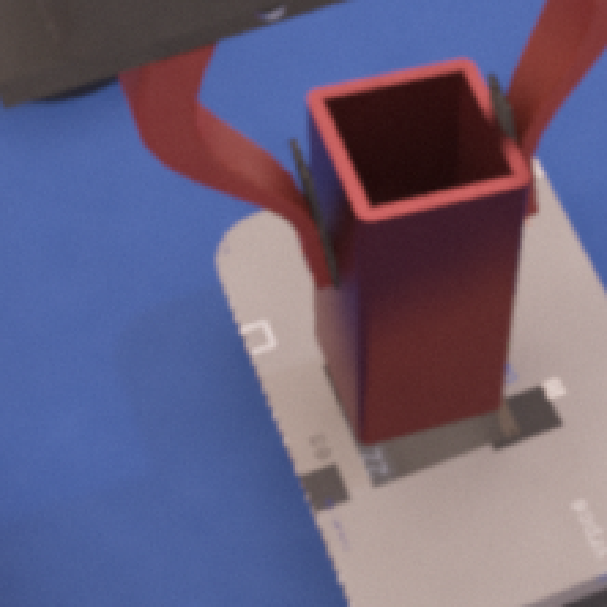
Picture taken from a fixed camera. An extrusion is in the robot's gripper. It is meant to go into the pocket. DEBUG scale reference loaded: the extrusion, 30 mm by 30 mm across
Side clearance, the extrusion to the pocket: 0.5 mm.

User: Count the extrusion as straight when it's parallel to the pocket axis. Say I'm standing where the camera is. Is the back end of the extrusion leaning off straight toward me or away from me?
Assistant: Away
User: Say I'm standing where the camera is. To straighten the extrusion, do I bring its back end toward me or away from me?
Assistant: Toward
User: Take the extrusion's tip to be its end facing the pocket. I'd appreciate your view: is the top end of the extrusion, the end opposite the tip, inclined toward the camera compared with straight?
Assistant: No
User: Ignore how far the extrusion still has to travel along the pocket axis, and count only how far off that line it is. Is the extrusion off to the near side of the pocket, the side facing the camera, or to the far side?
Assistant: far
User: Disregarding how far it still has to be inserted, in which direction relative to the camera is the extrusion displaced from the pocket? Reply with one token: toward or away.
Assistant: away
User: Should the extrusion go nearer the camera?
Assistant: Yes
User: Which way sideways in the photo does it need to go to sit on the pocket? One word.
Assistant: right
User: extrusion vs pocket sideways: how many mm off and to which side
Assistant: 0.9 mm, left
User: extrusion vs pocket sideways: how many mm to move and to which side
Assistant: 0.9 mm, right
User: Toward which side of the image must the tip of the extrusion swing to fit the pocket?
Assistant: Right
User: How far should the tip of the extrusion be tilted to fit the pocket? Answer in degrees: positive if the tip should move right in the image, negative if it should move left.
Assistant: +9°
